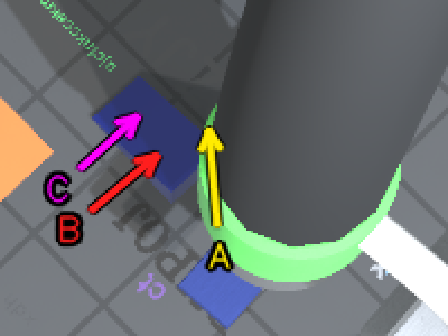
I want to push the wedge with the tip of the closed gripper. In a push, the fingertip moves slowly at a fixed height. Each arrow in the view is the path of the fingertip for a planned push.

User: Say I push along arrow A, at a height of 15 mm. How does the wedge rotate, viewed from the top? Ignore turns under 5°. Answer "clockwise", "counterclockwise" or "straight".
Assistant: counterclockwise
